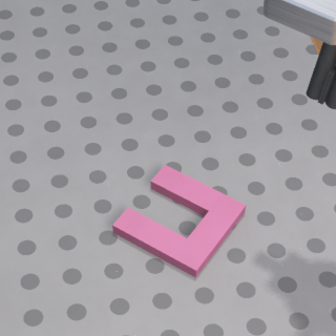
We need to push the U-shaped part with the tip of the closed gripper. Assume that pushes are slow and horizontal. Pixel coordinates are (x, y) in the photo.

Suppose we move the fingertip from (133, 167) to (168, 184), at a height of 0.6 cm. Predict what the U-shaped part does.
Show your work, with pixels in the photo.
In the photo, it goes mostly right.
The center of mass is at (184, 221).
The push's line passes above the center of mass.
Pushing right, above the center of mass, turns it clockwise.
Answer: It slides, and turns clockwise by about 15° (seen from above).
